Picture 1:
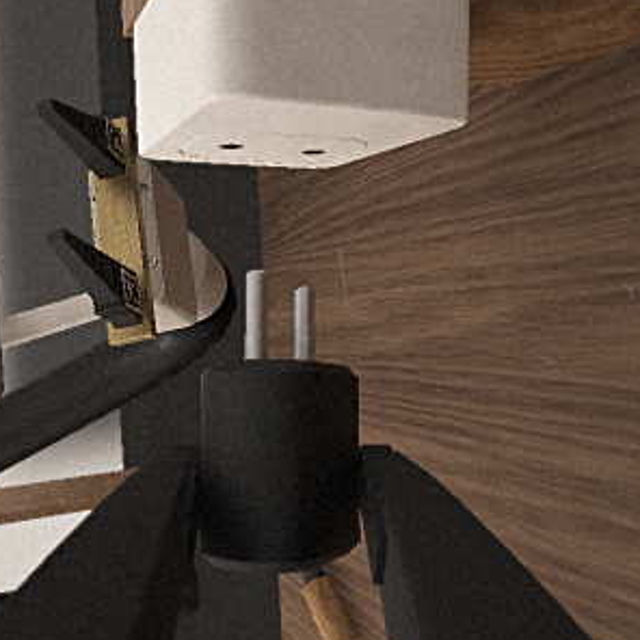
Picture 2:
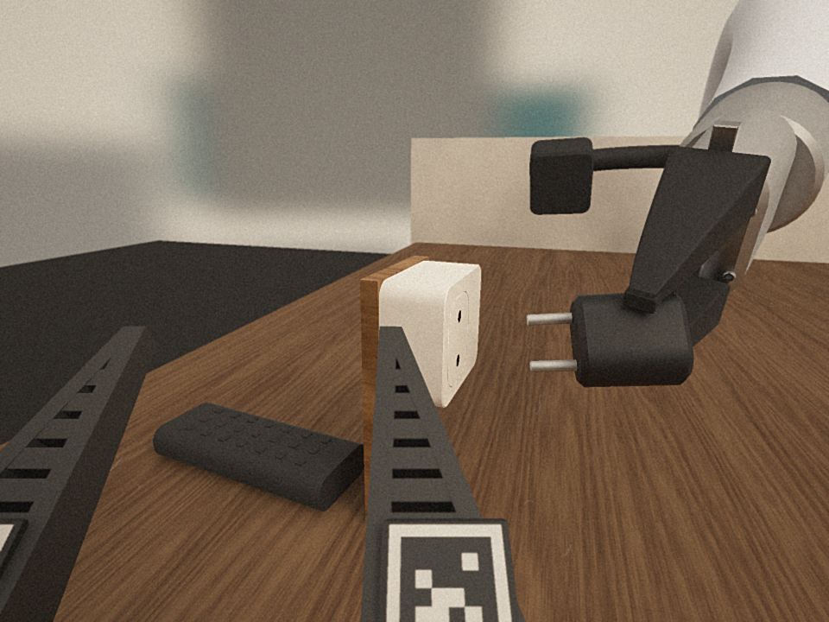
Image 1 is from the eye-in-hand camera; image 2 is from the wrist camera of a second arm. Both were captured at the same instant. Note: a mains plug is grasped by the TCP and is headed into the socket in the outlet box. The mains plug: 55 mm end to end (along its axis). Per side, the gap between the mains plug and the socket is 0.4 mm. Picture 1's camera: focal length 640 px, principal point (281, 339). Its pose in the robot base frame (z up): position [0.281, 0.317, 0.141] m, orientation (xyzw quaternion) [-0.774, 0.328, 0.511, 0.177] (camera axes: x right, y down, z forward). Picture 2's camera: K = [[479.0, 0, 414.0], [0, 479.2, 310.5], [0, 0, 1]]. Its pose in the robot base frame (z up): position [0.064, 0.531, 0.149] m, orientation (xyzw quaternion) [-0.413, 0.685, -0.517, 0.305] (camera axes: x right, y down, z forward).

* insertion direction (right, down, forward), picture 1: [-0.02, -0.99, -0.11]
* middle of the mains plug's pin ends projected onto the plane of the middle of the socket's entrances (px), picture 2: (461, 334)
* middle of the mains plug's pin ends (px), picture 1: (282, 280)
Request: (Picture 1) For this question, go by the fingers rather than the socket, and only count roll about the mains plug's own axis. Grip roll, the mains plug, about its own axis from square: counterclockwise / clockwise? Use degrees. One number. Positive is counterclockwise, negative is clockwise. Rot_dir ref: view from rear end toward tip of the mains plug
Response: 31
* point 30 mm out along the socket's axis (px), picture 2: (533, 348)
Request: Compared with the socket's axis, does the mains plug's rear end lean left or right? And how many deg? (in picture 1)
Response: left, 1 deg
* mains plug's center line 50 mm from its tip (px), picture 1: (282, 527)
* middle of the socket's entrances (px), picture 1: (273, 149)
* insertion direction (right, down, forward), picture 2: [-0.94, -0.11, 0.34]
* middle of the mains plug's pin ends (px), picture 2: (528, 343)
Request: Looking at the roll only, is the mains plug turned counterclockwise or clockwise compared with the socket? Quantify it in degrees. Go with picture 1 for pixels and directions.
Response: clockwise, 34 deg
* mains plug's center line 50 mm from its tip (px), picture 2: (664, 337)
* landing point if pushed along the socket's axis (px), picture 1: (280, 145)
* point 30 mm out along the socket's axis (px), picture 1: (276, 292)
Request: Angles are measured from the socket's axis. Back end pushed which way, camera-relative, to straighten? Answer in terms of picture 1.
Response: Away from the camera.
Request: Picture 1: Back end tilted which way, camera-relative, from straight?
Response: Toward the camera.
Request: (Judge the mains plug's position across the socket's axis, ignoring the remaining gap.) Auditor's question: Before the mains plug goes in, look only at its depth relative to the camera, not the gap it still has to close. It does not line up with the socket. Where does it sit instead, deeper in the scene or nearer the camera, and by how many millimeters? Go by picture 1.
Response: Nearer the camera, 4.1 mm
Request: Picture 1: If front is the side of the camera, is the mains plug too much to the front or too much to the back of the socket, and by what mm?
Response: Too much to the front, 4.1 mm.
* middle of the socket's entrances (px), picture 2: (458, 338)
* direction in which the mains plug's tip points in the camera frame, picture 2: [-0.98, 0.05, 0.18]
